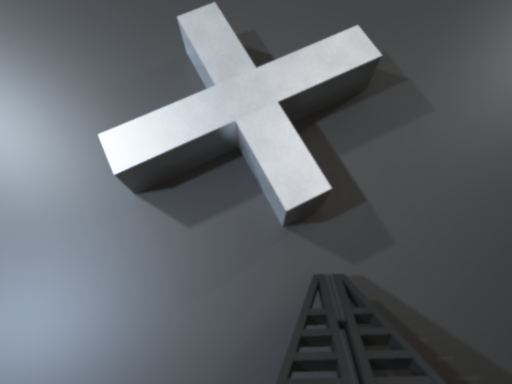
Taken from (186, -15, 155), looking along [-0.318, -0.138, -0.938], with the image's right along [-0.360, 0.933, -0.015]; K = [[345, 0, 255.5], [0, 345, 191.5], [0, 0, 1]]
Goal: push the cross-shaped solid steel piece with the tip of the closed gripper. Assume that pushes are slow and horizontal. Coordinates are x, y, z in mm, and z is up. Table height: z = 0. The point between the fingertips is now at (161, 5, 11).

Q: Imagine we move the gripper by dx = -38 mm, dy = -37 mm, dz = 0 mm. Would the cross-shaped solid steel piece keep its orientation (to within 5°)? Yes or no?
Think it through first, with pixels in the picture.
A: The push goes from (328, 279) to (274, 168).
In the picture, it goes mostly up.
The center of mass is at (247, 108).
The push's line passes through the center of mass.
Pushing up, through the center of mass, slides it with almost no turn.
Answer: Yes

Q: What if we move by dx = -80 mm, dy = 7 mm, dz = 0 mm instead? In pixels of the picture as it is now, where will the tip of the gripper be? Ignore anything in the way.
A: (391, 124)

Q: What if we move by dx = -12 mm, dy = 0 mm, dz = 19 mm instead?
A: (347, 240)

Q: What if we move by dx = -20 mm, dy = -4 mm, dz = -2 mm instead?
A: (333, 231)

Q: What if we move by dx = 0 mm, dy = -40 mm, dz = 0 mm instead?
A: (237, 244)

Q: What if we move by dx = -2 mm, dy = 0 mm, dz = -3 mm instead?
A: (328, 275)
